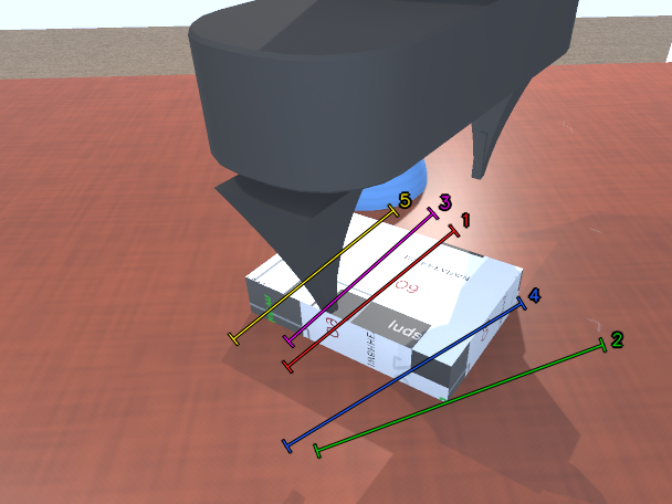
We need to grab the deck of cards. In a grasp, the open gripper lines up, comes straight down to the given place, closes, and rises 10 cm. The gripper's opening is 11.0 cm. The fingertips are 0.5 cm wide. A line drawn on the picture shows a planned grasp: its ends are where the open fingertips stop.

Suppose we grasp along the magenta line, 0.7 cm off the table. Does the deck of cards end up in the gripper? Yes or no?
Yes
